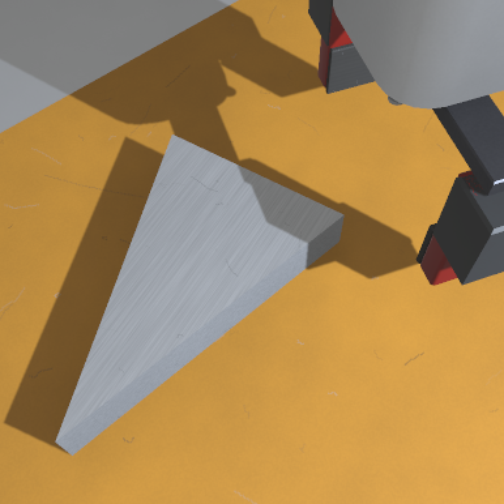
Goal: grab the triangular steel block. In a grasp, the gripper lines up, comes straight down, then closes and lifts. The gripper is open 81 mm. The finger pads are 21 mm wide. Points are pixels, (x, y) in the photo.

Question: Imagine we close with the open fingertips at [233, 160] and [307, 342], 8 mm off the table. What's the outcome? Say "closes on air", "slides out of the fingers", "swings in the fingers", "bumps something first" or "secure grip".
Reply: bumps something first
